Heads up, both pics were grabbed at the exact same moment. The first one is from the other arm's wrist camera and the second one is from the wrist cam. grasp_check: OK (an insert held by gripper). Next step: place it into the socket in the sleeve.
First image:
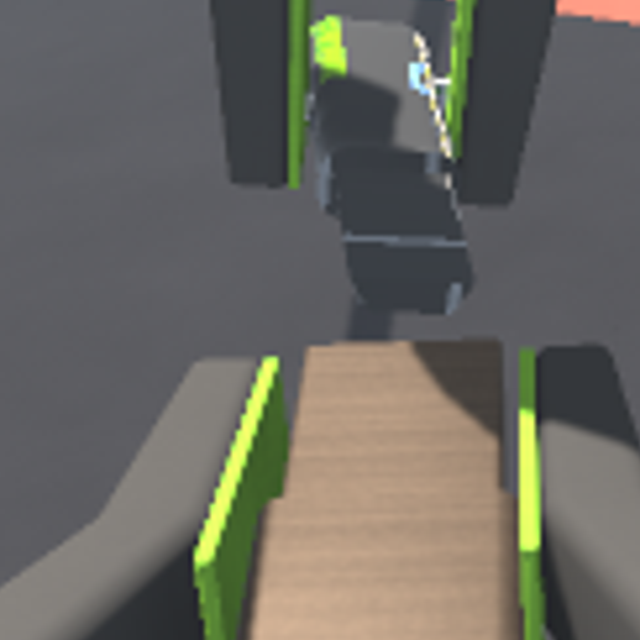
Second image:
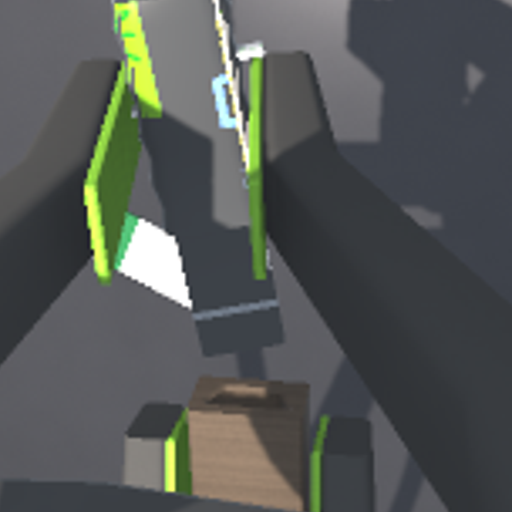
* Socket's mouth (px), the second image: (249, 396)
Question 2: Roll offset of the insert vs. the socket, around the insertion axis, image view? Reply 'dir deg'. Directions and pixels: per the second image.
ccw 11
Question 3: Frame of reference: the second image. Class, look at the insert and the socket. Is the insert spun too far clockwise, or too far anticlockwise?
anticlockwise
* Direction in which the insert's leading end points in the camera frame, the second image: [0.17, 0.90, 0.39]
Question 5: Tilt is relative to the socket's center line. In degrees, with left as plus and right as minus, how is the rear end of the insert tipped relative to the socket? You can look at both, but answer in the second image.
+9°
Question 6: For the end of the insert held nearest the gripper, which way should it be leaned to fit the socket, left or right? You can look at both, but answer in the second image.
right
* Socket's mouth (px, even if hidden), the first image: (407, 384)
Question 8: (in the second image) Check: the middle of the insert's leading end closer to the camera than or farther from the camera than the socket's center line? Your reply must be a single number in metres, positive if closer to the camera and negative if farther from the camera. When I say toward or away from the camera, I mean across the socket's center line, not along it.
+0.002
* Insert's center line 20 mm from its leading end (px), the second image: (217, 219)
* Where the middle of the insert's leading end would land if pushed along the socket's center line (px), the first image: (406, 362)
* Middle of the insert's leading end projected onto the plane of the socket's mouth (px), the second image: (246, 406)
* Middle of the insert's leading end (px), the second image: (244, 343)
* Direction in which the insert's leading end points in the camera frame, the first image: [0.16, 0.64, -0.75]
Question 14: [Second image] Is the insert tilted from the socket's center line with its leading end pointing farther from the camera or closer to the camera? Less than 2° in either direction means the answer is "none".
none
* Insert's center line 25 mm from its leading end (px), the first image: (386, 165)
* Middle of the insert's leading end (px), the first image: (411, 296)
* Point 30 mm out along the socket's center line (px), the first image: (420, 216)
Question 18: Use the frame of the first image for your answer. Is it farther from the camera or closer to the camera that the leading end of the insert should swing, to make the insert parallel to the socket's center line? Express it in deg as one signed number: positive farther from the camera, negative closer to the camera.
-1
